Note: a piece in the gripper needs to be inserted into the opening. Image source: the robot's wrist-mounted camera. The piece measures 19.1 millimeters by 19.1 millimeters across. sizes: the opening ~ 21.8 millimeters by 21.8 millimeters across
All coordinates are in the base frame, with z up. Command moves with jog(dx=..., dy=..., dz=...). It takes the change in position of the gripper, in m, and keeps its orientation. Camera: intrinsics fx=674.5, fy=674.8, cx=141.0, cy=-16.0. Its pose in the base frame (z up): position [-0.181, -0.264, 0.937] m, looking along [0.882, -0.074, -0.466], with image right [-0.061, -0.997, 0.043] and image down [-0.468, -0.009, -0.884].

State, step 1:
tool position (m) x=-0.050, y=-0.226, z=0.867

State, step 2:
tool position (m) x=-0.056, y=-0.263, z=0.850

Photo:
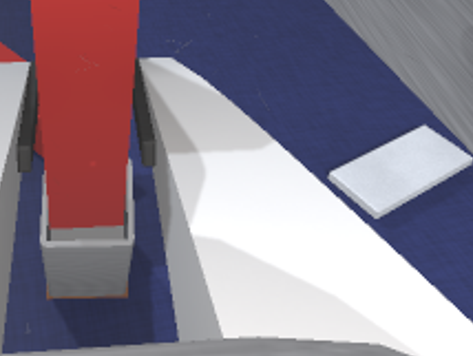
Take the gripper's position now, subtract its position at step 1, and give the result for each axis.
x=-0.006, y=-0.037, z=-0.017
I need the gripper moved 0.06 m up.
jog(dx=0.000, dy=0.000, dz=0.060)
